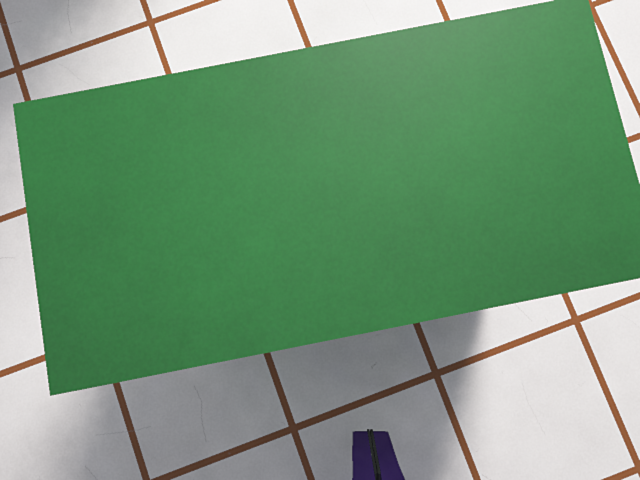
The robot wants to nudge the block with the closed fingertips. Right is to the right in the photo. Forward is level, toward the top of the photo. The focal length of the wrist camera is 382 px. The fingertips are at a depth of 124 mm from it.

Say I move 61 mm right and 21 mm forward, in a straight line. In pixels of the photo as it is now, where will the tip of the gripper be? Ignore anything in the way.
[556, 372]

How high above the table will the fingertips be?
13 mm

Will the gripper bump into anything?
No
